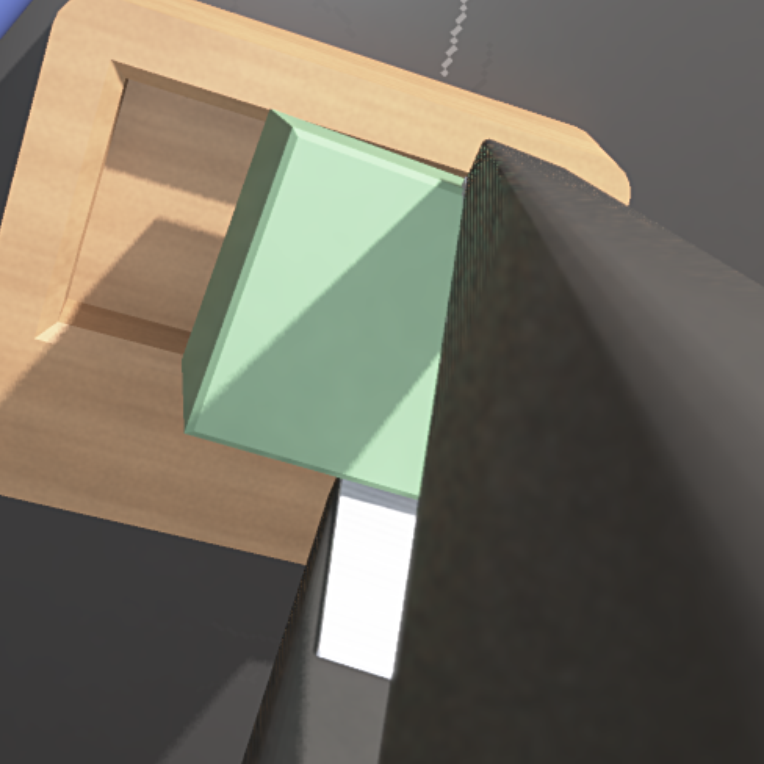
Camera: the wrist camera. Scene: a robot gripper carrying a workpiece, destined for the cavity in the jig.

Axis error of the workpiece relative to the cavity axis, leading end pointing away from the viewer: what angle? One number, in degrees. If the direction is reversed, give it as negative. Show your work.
Leading end at [396, 291]
20 mm back along its center line: [430, 331]
If it were straight, that would be at [414, 361]
The difference has a component of 26.8 px toward the viewer
At about 8.82 px/mm, that's 26.8 / 8.82 = 3.0 mm
Its rear end leans asin(3.0 / 20) = 9° that way, so its leading end points away from the viewer
Final answer: 9
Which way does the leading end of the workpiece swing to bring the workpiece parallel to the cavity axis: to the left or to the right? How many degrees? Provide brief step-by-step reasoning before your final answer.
Leading end at [396, 291]
20 mm back along its center line: [430, 331]
If it were straight, that would be at [414, 361]
The difference has a component of 19.3 px to the right
At about 9.67 px/mm, that's 19.3 / 9.67 = 2.0 mm
Its rear end leans asin(2.0 / 20) = 6° that way, so its leading end points to the left
Final answer: 6° right
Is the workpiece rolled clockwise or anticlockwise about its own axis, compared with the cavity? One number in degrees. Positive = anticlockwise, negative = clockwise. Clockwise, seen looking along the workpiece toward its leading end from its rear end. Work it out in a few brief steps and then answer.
Across its leading end, its midline runs from [354, 404] to [439, 175]
Matched to the cavity, that would run from [359, 405] to [434, 173]
So it's rolled about 3° clockwise
Final answer: -3
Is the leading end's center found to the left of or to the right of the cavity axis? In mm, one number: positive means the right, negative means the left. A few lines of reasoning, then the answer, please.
Leading end at [396, 291], cavity at [268, 260]
Gap along the axis ≈ 4.7 mm
Pushed straight in, it lands at [392, 277]
Its miss has a component of 121.6 px to the right
Scale that way ≈ 8.3 px/mm
Offset = 121.6 / 8.3 = 14.7 mm
Final answer: 14.7
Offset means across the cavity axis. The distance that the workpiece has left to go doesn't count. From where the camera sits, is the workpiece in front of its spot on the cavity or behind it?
behind
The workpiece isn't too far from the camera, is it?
Yes, it is.
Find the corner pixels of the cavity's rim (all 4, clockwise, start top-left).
[123, 81], [479, 193], [395, 417], [55, 328]
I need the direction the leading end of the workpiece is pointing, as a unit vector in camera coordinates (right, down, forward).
[-0.21, -0.19, 0.96]
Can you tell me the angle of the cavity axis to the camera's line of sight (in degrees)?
20
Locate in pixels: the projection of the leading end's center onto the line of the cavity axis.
[268, 274]
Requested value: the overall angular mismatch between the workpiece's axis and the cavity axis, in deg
10
